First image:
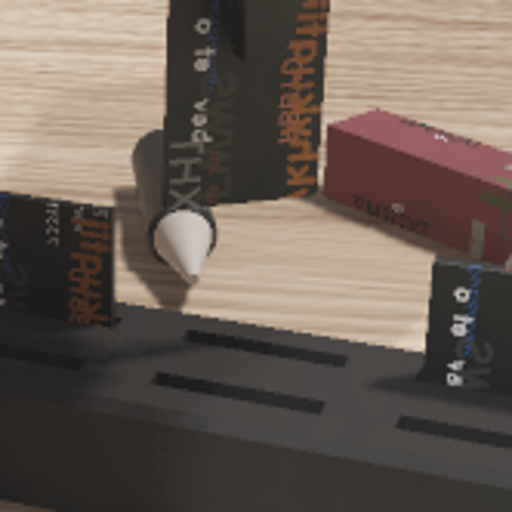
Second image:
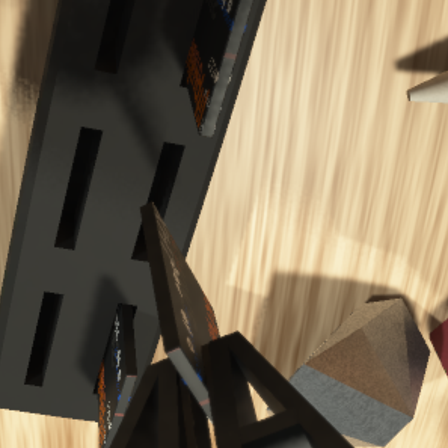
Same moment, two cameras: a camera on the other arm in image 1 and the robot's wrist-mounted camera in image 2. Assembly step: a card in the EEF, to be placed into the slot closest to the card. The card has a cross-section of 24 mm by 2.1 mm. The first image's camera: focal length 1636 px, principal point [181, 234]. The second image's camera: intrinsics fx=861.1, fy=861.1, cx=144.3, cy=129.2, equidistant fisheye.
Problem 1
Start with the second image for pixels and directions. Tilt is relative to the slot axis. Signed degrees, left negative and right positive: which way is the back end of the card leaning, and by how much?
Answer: +2°
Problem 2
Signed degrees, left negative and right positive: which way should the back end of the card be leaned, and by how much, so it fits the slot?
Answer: -2°
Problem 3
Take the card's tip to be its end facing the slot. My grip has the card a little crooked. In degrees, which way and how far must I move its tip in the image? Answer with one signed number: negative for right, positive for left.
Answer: -2°
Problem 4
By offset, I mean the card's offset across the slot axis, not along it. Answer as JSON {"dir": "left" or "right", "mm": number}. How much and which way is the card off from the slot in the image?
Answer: {"dir": "right", "mm": 2.2}
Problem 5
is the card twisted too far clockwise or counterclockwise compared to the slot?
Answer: counterclockwise
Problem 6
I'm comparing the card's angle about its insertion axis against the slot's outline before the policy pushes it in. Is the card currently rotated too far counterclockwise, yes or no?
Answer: Yes.
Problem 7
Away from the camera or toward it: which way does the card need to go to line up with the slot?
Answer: away
